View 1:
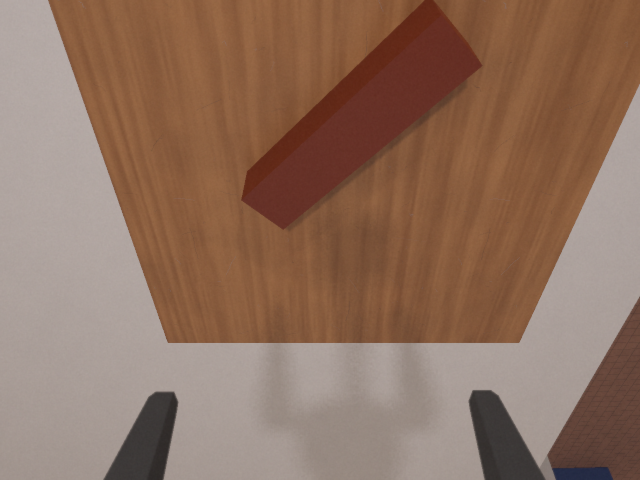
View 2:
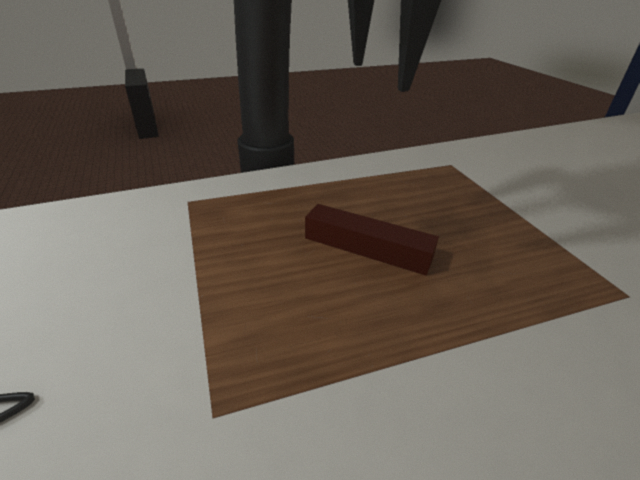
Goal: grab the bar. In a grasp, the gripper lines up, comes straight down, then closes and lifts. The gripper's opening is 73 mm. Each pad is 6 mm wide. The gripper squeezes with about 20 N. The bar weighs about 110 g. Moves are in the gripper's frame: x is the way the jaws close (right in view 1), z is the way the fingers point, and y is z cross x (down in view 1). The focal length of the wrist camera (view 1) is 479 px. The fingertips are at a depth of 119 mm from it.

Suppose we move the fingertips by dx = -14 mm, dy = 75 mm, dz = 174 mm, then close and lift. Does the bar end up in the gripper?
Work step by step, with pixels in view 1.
Open fingertips: [242, 206] and [358, 205]
Their height above the table: 8 mm
Way in: clear.
The fingers overlap it by 21 mm from their tips.
They only catch its edge, so the first finger pushes it aside.
Answer: No

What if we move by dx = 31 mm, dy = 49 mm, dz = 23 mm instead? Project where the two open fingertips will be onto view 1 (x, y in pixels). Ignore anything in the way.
[306, 412] and [514, 411]

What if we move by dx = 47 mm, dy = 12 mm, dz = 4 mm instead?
[362, 405] and [633, 404]

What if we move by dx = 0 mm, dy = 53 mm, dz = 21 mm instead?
[220, 420] and [426, 419]
